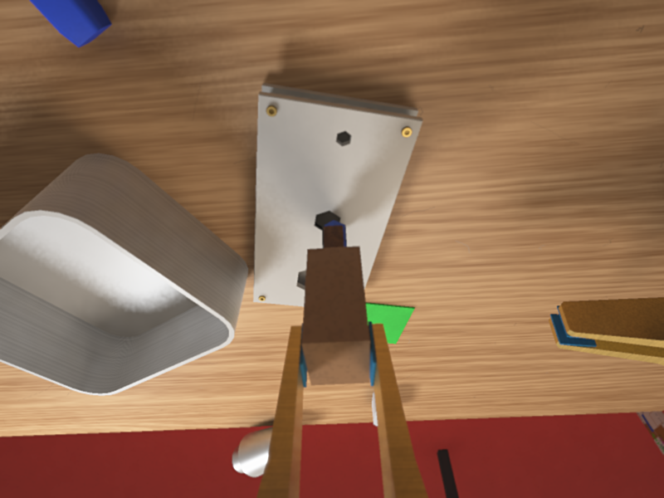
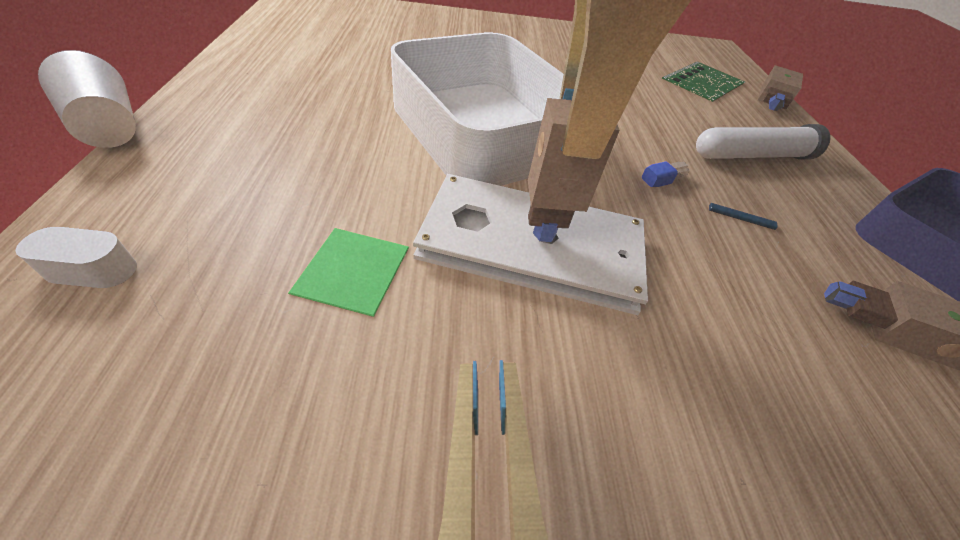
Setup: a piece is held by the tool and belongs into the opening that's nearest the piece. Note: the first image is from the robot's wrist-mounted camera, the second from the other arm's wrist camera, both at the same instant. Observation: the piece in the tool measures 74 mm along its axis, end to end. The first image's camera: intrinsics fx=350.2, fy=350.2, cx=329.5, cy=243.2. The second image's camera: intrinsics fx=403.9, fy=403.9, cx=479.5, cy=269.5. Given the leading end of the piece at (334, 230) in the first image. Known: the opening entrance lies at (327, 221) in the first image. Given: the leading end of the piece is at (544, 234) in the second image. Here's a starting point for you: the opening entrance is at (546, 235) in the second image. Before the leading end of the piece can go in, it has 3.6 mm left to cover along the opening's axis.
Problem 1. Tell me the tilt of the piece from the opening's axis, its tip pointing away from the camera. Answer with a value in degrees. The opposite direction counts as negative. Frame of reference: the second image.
0
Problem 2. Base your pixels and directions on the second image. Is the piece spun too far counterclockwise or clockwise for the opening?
Counterclockwise
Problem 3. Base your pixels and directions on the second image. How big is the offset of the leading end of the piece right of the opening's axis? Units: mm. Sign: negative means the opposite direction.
-1.6
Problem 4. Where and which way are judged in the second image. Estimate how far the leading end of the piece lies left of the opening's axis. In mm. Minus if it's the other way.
1.6
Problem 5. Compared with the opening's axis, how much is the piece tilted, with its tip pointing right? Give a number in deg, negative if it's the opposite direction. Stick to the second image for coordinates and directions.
0
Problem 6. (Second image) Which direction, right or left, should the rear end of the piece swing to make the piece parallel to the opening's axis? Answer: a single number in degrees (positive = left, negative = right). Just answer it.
0
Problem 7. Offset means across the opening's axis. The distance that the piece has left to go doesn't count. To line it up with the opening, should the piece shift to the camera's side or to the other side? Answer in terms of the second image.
the other side
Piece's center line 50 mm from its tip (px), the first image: (336, 309)
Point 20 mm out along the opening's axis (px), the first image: (327, 248)
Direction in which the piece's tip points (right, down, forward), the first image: [-0.01, -0.67, 0.74]
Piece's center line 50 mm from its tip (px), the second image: (567, 160)
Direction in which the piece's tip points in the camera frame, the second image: [-0.11, 0.65, 0.75]
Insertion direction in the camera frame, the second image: [-0.11, 0.65, 0.75]
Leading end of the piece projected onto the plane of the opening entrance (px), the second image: (542, 239)
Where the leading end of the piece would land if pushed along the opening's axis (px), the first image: (334, 225)
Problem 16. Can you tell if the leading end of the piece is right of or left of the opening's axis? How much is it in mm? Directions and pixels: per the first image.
Right, 3.6 mm
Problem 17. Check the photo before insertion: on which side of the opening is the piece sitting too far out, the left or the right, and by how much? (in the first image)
The right, 3.6 mm
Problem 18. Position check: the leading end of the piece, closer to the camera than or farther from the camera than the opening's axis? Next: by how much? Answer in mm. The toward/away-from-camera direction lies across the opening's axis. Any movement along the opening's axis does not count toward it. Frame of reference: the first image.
Farther, 2.6 mm
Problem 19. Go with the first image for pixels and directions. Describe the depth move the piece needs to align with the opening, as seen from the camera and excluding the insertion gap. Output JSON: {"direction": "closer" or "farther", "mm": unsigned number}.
{"direction": "closer", "mm": 2.6}
